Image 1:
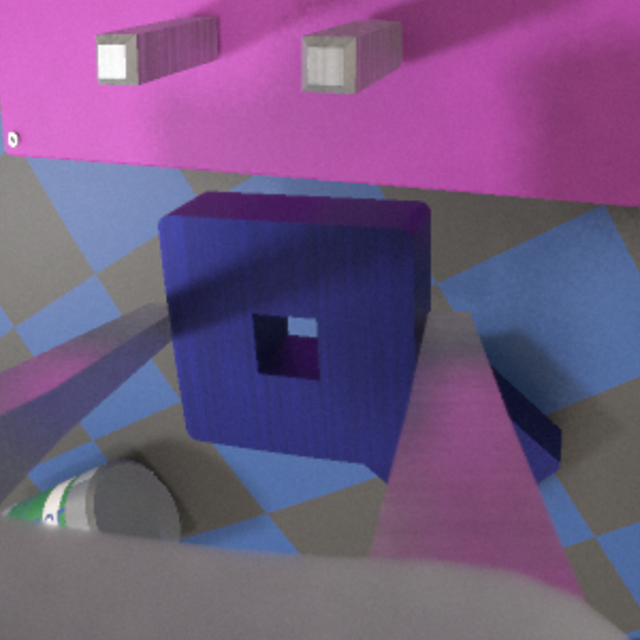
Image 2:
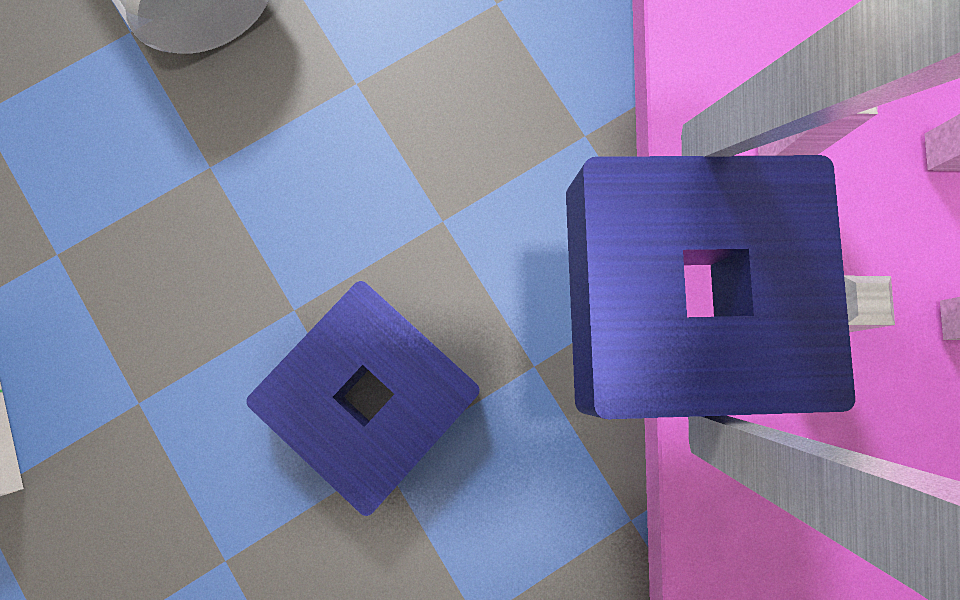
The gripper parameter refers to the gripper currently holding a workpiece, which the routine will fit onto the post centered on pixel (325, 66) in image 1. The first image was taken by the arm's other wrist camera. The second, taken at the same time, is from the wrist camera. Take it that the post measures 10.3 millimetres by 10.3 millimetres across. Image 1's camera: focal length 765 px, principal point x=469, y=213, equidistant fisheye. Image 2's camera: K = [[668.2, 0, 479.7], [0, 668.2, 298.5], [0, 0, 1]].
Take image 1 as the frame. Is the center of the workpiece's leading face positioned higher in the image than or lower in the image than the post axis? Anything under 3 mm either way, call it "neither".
lower
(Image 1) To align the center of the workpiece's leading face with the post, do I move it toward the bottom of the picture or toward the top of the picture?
up
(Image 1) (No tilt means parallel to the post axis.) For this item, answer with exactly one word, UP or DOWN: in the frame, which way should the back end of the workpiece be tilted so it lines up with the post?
DOWN
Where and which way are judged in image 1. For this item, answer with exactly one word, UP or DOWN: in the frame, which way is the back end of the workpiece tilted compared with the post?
UP
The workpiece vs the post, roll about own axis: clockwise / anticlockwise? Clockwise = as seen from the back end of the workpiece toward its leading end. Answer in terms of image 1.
anticlockwise
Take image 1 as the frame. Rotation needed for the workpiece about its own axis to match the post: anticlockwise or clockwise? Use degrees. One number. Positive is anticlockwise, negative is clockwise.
-2
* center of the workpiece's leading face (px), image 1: x=315, y=309
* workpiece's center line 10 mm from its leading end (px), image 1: x=297, y=332
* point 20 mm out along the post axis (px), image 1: x=283, y=84
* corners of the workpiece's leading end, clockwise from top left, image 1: x=199, y=190, x=431, y=201, x=432, y=422, x=221, y=398
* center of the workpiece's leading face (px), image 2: x=683, y=294
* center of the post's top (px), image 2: x=873, y=299
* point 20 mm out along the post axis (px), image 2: x=941, y=283
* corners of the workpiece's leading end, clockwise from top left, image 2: x=565, y=184, x=785, y=182, x=803, y=407, x=575, y=414
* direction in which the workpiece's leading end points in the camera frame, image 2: [-0.06, 0.12, 0.99]
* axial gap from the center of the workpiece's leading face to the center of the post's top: 11 mm
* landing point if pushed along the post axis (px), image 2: x=666, y=302
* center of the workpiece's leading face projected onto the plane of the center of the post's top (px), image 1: x=333, y=286
